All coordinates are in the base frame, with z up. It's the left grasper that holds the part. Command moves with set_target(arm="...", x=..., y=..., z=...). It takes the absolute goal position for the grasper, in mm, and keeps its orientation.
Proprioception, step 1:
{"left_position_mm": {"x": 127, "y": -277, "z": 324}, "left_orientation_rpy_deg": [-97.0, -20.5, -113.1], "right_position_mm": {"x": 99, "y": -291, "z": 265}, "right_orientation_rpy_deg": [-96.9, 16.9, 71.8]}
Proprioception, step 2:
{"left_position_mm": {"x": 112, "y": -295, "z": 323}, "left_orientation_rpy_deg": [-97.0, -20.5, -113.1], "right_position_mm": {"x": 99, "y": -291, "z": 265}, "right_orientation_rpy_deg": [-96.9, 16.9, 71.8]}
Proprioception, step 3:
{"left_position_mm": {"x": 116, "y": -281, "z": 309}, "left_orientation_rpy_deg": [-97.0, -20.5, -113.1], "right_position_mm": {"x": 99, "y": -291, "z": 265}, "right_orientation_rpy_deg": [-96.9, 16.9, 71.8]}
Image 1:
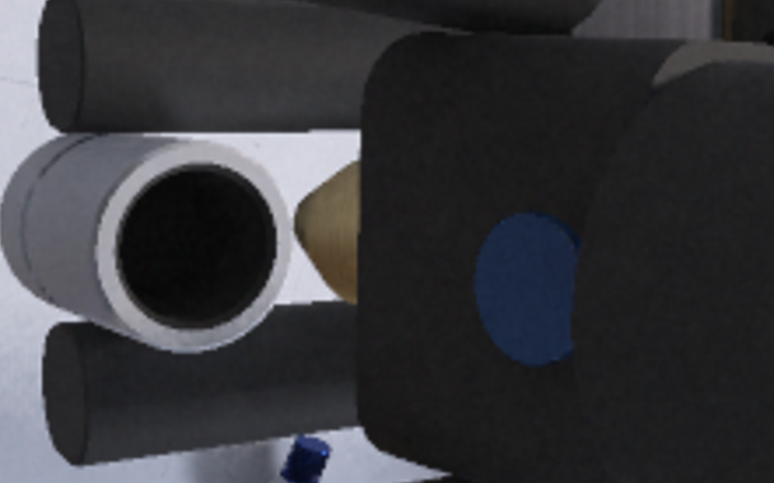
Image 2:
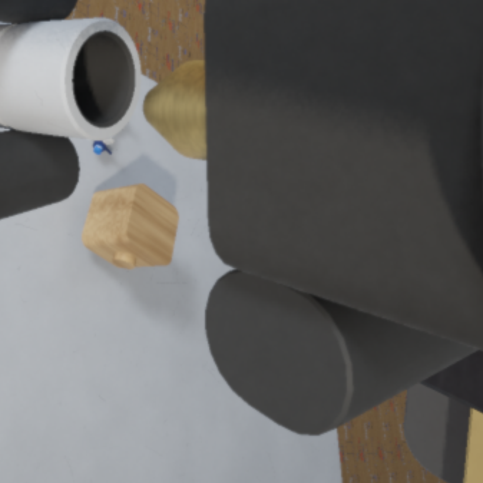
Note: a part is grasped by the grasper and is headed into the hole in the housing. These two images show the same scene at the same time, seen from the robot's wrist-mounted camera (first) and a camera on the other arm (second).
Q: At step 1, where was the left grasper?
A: {"x": 127, "y": -277, "z": 324}
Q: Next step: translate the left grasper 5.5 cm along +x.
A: set_target(arm="left", x=171, y=-281, z=309)
